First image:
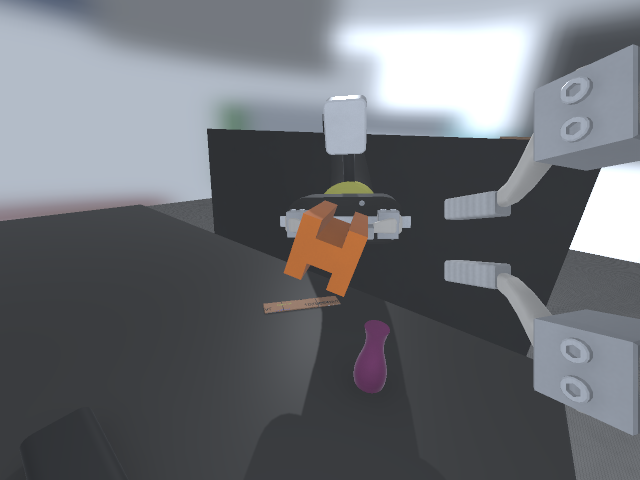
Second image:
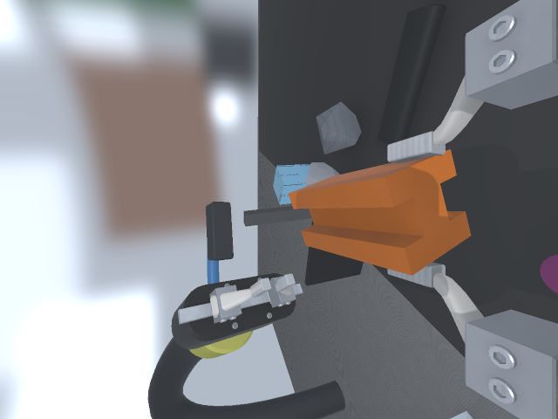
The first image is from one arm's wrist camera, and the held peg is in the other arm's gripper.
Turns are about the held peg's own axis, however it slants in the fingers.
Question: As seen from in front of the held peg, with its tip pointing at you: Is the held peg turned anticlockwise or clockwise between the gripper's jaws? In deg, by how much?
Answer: Clockwise, 20°
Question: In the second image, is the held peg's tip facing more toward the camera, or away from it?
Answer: Away
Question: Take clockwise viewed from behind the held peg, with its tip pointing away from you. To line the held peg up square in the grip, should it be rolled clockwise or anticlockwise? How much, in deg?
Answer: Clockwise, 20°
